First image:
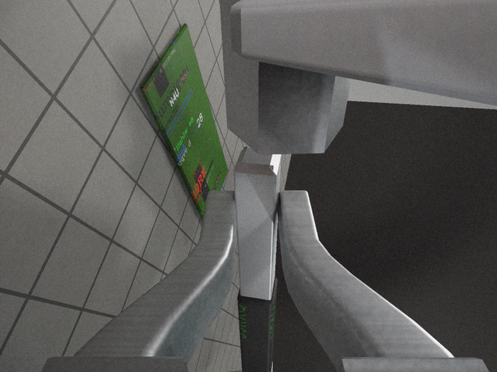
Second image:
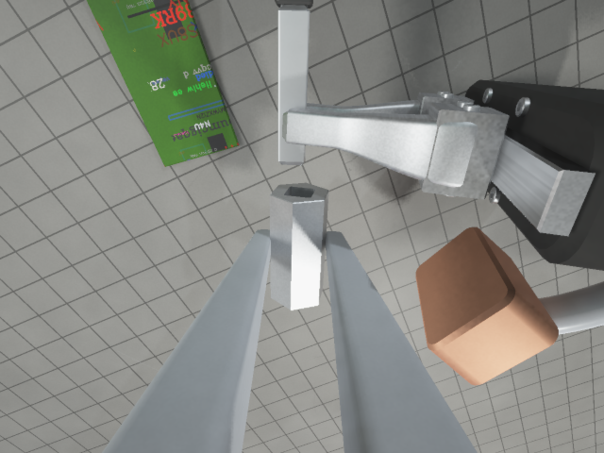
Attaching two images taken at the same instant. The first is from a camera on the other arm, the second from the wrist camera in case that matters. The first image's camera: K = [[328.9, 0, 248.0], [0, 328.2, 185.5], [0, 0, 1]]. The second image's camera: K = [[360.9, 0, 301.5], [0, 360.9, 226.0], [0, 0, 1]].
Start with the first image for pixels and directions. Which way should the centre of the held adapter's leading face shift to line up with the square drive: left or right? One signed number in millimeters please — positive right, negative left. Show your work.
Leading end at (285, 128), square drive at (258, 155)
Gap along the axis ≈ 9.1 mm
Pushed straight on, it lands at (282, 166)
Its miss has a component of 25.0 px right
Scale that way ≈ 4.62 px/mm
Offset = 25.0 / 4.62 = 5.4 mm
So: -5.4

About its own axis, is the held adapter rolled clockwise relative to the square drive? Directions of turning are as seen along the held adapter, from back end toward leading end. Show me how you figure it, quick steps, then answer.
Across its leading end, its midline runs from (230, 129) to (339, 127)
Matched to the square drive, that would run from (232, 124) to (340, 132)
So it's rolled about 12° counterclockwise
So: no

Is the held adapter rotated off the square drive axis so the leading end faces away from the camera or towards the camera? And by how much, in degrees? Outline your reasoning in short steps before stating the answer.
If it were straight, the held adapter would be seen about 62° from end-on
It's seen about 62° from end-on
Its back end leans 62 - 62 = 0°
So: 0°

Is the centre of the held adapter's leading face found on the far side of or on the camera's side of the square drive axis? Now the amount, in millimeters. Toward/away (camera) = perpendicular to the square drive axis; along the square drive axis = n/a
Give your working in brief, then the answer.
The first image: leading end at (285, 128), square drive at (258, 155)
The second image: leading end at (300, 191), square drive at (291, 162)
Let g be the gap along the axis, d the offset away from the first image's camera, and s the offset to the right in the first image
s ≈ 5.4 mm
In the first image it looks 5.4 mm out along the axis: 0.84 g + 0.54 d - 0.02 s = 5.4
In the second image it looks 3.1 mm across the axis (right is positive): -0.99 d - 0.15 s = 3.1
Solving: g = 9.1 mm, d = -3.9 mm
So: camera's side, 3.9 mm
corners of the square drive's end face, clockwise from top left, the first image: (244, 145), (277, 148), (273, 167), (237, 164)
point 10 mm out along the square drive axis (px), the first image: (258, 114)
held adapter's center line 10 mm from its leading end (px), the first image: (288, 77)
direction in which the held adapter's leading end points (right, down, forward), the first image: [0.01, 0.79, 0.61]
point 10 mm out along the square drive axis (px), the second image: (291, 188)
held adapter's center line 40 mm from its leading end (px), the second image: (297, 284)
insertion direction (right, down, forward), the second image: [0.03, -0.90, -0.43]
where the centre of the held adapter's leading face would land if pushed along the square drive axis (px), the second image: (300, 167)
